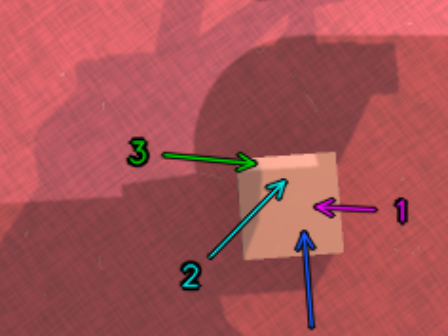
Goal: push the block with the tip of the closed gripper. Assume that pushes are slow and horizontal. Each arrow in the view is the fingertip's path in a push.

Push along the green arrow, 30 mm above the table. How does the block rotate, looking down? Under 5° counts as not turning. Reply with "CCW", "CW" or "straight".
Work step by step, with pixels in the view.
The push goes from (164, 155) to (253, 163).
In the view, it goes mostly right.
The center of mass is at (287, 208).
The push's line passes above the center of mass.
Pushing right, above the center of mass, turns it clockwise.
Answer: CW
